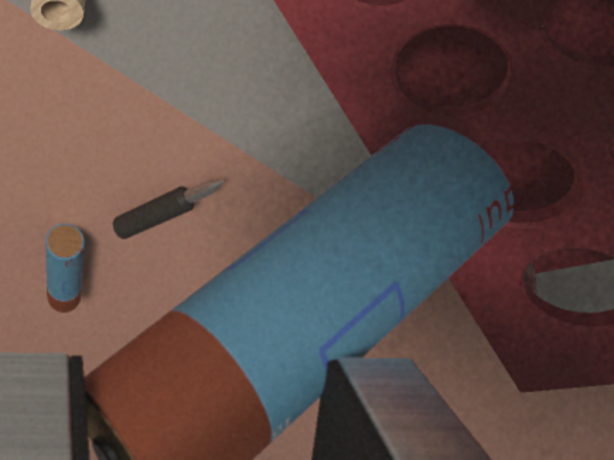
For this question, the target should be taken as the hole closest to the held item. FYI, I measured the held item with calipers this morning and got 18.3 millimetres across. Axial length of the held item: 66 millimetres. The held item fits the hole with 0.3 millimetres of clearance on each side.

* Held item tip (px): (451, 177)
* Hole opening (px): (450, 73)
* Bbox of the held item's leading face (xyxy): [395, 123, 515, 230]
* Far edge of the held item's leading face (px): (455, 224)
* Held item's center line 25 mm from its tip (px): (342, 268)
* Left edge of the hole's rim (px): (394, 73)
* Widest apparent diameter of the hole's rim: 115 px
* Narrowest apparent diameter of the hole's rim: 90 px
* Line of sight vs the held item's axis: 49°
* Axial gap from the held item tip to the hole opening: 33.0 mm
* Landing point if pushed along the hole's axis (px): (449, 79)
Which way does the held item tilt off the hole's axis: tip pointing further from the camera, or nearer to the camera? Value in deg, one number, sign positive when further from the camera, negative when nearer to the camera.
-6
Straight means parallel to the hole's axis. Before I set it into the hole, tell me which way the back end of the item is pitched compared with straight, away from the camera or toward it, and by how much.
Away from the camera by 6°
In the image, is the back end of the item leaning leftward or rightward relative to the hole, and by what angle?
Leftward, 32°
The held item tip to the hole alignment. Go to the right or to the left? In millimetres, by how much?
0.2 mm right
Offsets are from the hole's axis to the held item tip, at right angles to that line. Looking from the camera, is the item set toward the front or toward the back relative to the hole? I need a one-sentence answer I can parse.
It is set toward the back.
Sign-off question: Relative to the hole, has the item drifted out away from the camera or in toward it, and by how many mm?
Out away from the camera, 1.2 mm
